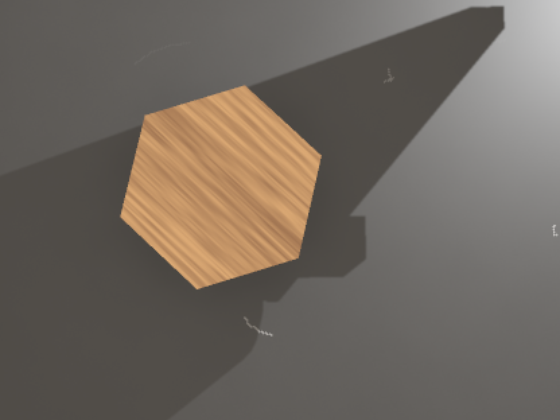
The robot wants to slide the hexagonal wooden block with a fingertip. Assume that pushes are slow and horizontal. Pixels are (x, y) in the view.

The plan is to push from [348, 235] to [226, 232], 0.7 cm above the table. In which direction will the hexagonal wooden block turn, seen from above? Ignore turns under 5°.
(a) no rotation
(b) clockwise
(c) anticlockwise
b
